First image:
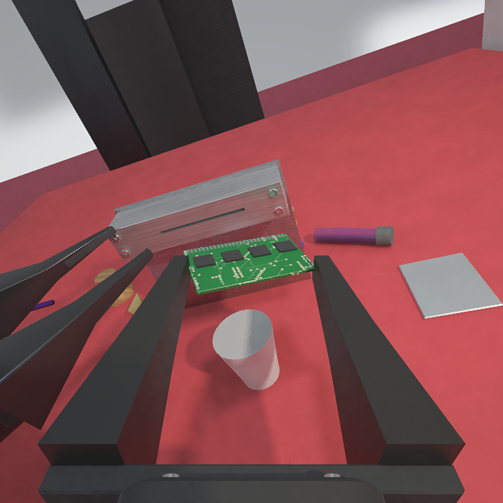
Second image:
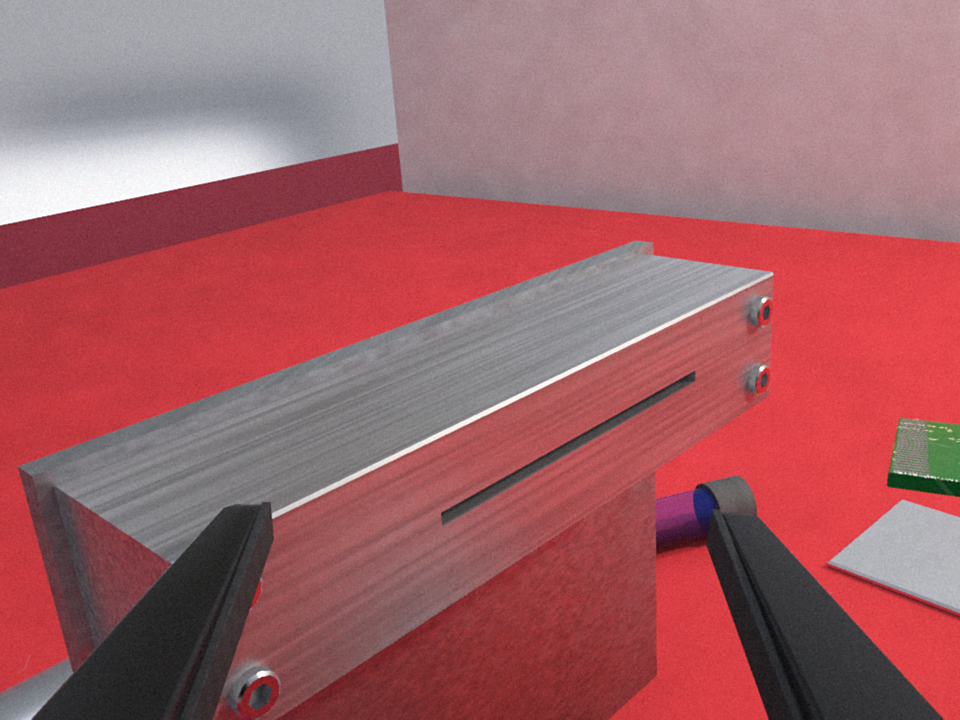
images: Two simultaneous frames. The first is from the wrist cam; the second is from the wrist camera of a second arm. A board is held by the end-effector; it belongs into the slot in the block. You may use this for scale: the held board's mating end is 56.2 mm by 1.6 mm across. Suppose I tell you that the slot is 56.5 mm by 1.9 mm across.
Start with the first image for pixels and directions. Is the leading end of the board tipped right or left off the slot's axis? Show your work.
Leading end at [236, 242]
30 mm back along its center line: [254, 272]
If it were straight, that would be at [234, 278]
The difference has a component of 18.9 px right
At about 2.16 px/mm, that's 18.9 / 2.16 = 8.7 mm
Its tail end leans asin(8.7 / 30) = 17° that way, so its leading end points left
Final answer: Left

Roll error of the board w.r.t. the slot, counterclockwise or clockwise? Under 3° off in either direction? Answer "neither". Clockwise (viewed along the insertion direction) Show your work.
Across its leading end, its midline runs from [184, 251] to [283, 234]
Matched to the slot, that would run from [188, 264] to [281, 221]
So it's rolled about 17° clockwise
Final answer: Clockwise

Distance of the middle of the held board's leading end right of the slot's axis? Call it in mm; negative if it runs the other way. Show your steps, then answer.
Leading end at [236, 242], slot at [201, 221]
Gap along the axis ≈ 33.3 mm
Pushed straight in, it lands at [237, 212]
Its miss has a component of 34.7 px right
Scale that way ≈ 1.63 px/mm
Offset = 34.7 / 1.63 = 21.3 mm
Final answer: 21.3

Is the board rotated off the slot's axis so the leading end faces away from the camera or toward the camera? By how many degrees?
Away, 8°

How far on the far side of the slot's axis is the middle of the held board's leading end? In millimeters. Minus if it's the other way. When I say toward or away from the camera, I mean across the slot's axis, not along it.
-9.8

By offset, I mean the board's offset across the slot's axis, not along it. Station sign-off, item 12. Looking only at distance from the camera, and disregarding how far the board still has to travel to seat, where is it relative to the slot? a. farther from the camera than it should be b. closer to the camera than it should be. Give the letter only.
b
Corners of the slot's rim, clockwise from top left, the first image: [160, 231], [243, 208], [244, 210], [161, 234]
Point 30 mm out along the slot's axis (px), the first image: [195, 248]
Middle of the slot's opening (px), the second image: [586, 437]
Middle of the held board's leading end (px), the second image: [893, 445]
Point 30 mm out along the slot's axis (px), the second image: [786, 499]
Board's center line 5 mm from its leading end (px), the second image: [935, 450]
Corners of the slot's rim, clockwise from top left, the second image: [444, 510], [693, 371], [693, 382], [445, 524]
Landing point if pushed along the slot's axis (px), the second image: [678, 391]
